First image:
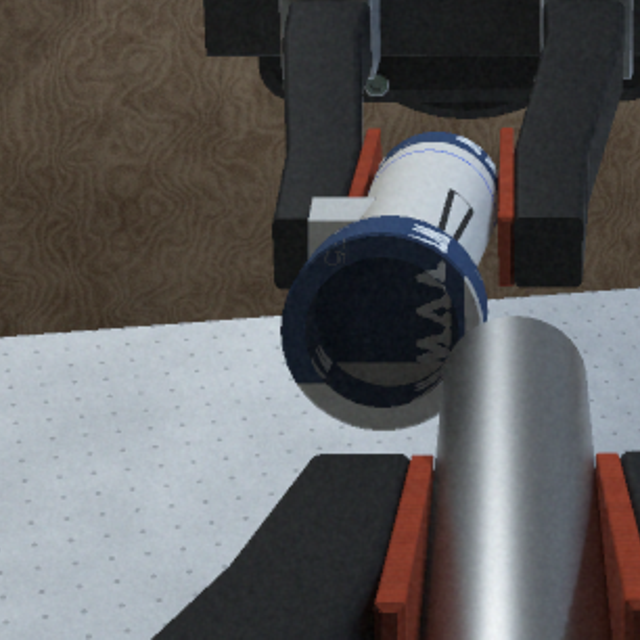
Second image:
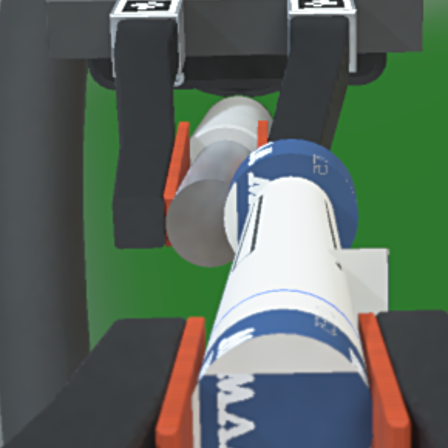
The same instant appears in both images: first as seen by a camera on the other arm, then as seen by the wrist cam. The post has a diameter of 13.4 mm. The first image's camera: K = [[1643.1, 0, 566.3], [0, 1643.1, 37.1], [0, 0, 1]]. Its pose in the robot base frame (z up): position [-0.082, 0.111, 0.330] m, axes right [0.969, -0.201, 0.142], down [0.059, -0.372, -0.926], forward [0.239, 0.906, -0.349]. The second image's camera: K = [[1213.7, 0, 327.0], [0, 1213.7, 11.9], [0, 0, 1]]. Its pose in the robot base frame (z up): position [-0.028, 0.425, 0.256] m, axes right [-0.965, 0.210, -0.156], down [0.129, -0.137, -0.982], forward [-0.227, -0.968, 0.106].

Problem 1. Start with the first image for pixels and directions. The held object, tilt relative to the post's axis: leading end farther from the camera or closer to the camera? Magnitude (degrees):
9° closer

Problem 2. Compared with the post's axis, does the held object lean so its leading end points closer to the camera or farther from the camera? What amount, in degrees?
9° closer

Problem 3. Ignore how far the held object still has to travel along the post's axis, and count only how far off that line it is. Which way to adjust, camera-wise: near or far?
Far.

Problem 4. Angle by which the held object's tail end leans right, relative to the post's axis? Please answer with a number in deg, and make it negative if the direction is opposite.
3
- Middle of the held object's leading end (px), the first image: (382,332)
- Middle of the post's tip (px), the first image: (515,382)
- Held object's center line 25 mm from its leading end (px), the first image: (407,270)
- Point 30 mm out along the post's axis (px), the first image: (514,260)
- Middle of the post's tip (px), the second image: (210,222)
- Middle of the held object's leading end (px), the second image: (292,200)
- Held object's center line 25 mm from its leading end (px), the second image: (289,260)
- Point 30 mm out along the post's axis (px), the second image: (197,263)
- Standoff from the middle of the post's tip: 3.3 mm
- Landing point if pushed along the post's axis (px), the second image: (291,197)
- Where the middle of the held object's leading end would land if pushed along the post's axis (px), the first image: (379,348)

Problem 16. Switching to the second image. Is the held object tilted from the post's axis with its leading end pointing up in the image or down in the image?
Up
